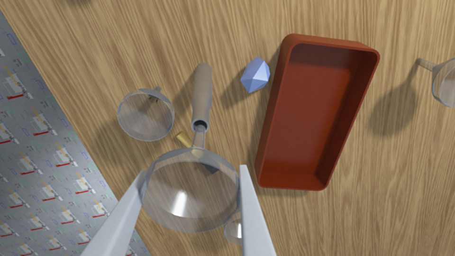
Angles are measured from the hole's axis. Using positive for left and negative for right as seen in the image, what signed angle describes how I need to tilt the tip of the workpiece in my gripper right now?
2°
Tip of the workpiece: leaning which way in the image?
Right
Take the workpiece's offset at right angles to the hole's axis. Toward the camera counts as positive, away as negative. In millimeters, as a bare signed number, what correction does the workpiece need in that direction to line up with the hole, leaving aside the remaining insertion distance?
1.8
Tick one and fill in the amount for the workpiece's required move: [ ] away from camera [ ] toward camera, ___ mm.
Toward camera, 1.8 mm
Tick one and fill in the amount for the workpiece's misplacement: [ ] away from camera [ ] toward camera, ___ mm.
Away from camera, 1.8 mm
